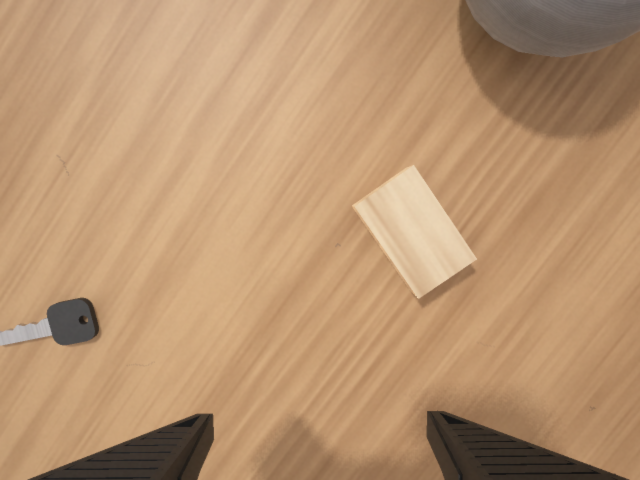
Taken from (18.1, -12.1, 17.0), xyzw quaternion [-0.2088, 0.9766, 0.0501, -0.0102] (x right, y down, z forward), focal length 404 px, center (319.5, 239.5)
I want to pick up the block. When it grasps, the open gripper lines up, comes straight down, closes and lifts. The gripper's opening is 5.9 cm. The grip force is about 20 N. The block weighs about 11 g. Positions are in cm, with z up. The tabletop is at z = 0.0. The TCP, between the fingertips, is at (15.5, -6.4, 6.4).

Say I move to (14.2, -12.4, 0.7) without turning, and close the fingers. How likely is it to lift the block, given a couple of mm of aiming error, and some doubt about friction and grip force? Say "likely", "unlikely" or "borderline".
likely
